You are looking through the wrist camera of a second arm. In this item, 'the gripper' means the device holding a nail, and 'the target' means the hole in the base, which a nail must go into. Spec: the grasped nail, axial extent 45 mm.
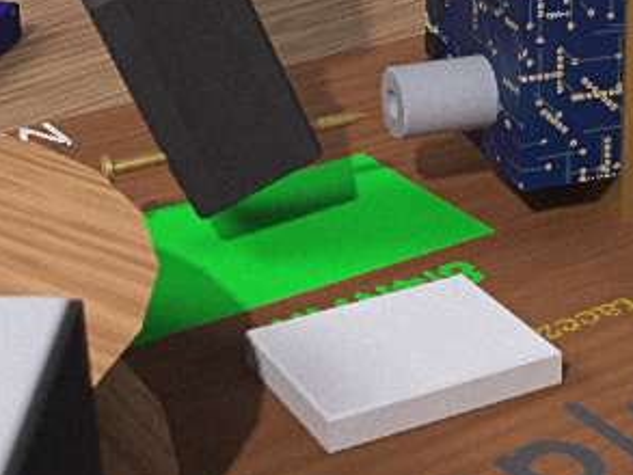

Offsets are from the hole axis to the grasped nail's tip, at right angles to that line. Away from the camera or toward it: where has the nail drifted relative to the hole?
Away from it

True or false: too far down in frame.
True

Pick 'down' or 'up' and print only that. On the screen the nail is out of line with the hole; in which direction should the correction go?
up

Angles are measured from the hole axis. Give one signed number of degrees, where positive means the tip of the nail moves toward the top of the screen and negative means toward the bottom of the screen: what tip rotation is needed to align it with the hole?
-4

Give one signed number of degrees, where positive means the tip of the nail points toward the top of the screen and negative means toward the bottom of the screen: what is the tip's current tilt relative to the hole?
4
